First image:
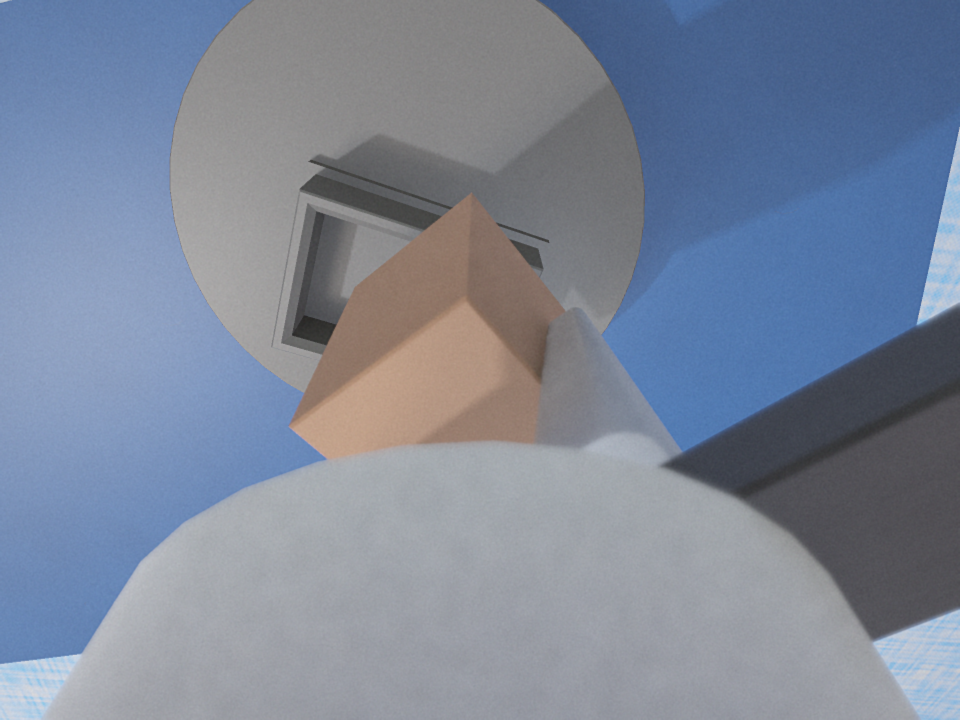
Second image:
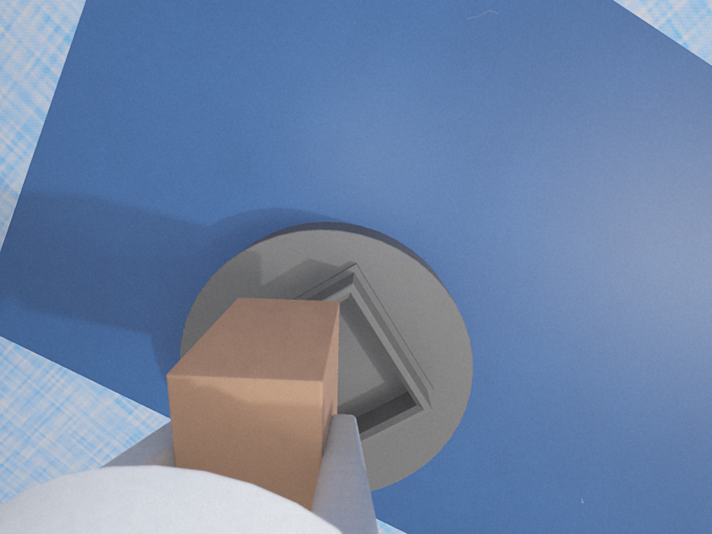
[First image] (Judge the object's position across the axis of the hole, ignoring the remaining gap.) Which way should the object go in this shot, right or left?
It should go left.
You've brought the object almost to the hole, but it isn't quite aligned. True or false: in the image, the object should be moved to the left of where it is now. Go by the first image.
True
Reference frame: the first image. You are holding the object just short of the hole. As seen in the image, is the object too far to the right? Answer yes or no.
Yes
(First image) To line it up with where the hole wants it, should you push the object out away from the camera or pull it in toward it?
Push out
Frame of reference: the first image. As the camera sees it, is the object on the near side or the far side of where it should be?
the near side
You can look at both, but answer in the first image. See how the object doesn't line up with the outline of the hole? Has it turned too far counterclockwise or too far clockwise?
clockwise
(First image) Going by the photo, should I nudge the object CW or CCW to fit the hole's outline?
Nudge it 33° CCW.
